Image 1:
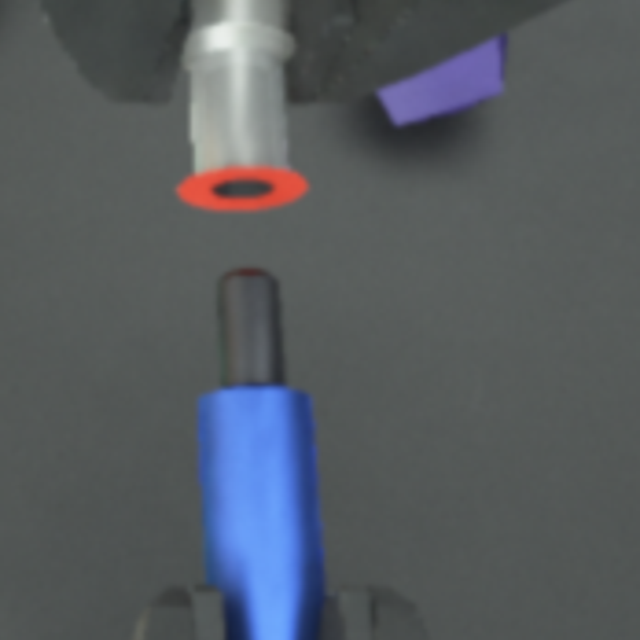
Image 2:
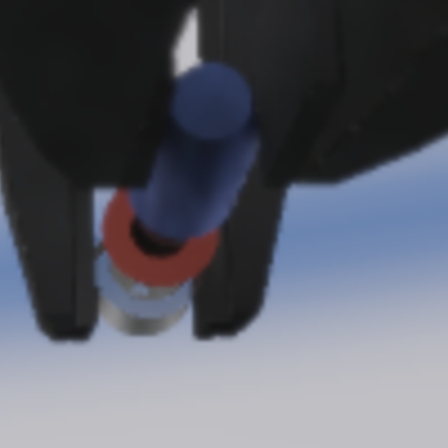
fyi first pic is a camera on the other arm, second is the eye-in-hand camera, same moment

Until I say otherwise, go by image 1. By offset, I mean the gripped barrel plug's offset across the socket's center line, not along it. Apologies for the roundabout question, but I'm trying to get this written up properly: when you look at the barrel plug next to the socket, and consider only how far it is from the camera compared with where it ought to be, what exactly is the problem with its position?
It's too far from the camera
